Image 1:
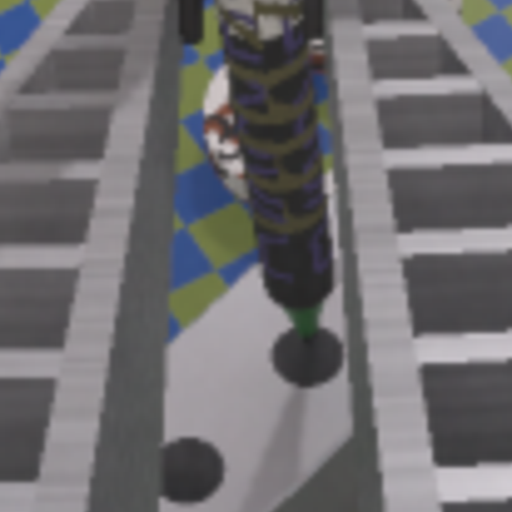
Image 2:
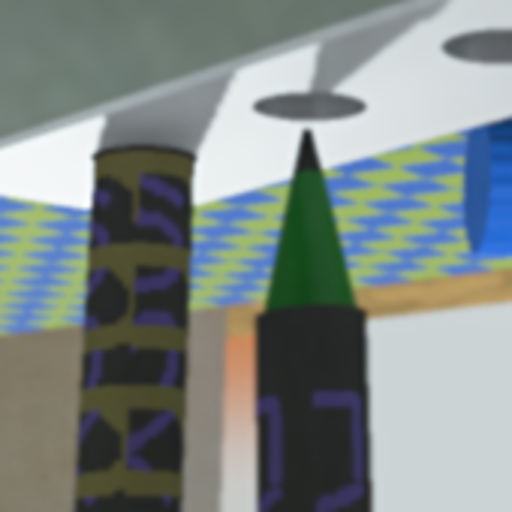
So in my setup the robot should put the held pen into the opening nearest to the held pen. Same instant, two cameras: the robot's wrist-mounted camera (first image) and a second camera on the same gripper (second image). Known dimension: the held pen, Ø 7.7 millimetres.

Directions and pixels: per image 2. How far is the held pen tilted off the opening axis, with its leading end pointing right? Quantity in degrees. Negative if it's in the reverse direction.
-2
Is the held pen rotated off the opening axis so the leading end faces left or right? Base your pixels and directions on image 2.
left
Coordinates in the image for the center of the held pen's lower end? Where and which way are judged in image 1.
[309, 342]
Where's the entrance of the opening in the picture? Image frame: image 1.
[307, 355]
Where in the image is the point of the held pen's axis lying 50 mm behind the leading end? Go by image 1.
[266, 51]
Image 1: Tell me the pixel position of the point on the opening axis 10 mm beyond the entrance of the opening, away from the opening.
[304, 308]
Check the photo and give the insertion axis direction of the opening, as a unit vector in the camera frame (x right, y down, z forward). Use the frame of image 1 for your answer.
[0.04, 0.71, 0.70]
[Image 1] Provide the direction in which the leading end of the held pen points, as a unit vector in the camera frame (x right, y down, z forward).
[0.08, 0.71, 0.70]
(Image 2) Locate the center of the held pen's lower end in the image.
[307, 129]
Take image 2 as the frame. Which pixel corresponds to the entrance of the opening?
[309, 107]
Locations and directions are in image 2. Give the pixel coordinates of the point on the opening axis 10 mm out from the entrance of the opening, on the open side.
[307, 248]
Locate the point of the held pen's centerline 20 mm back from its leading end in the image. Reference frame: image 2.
[313, 419]
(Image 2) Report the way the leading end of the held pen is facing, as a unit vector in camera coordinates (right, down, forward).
[-0.06, -0.92, 0.38]
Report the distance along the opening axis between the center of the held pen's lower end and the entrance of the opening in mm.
1.4 mm
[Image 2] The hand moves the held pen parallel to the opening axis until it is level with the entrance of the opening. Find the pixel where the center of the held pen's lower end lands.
[307, 110]
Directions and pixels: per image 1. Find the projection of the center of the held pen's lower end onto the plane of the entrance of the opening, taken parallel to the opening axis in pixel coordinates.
[309, 349]
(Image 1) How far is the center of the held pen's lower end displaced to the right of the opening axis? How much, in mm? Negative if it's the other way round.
0.2
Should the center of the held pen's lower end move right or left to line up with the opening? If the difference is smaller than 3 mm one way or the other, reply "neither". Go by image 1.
neither
